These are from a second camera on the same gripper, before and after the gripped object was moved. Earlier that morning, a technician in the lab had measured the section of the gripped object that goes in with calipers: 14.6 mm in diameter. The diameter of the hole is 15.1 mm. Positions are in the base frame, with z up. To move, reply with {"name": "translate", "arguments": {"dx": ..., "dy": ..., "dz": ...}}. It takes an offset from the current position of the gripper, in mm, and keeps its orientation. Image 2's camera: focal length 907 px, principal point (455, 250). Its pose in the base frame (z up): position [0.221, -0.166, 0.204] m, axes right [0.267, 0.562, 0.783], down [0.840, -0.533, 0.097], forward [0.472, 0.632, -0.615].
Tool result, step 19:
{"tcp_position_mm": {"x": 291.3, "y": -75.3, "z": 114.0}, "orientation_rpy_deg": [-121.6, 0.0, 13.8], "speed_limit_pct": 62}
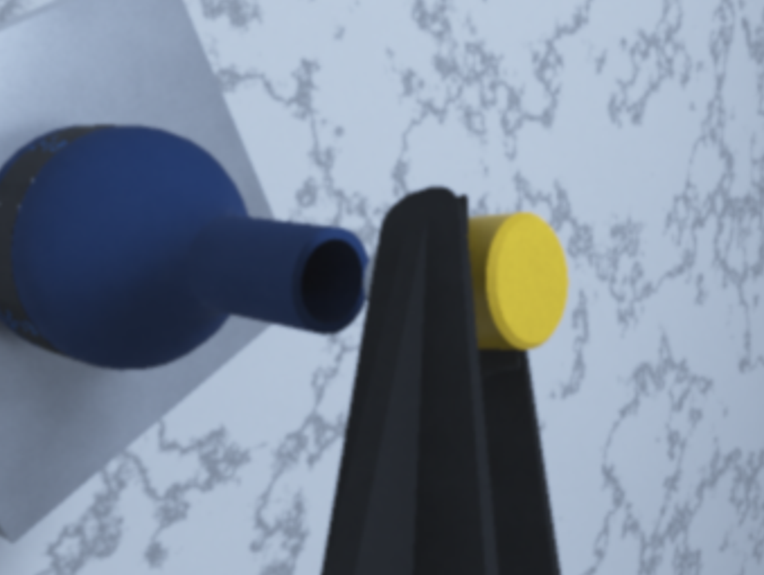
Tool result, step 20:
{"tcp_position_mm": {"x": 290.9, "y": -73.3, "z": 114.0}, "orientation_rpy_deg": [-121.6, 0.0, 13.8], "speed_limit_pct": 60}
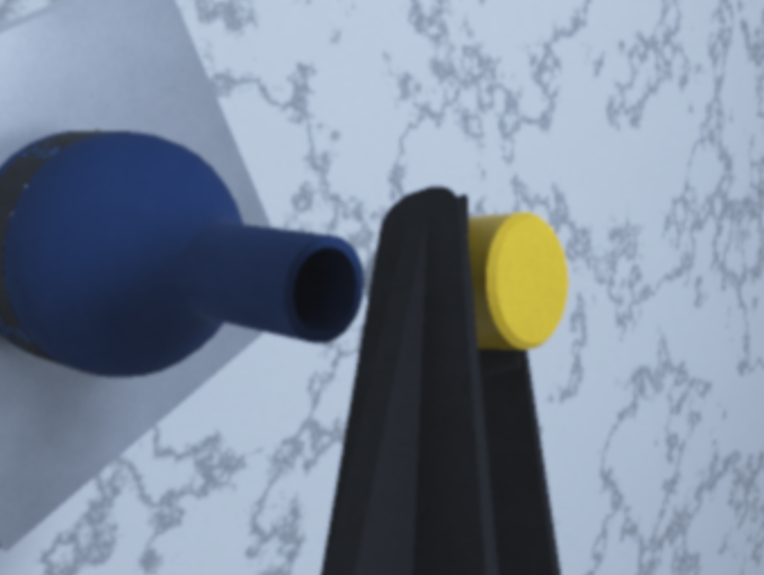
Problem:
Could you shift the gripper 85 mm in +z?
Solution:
{"name": "translate", "arguments": {"dx": 0.0, "dy": 0.0, "dz": 85.0}}
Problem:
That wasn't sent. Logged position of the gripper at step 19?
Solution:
{"x": 291.3, "y": -75.3, "z": 114.0}
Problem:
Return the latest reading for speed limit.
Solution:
60%
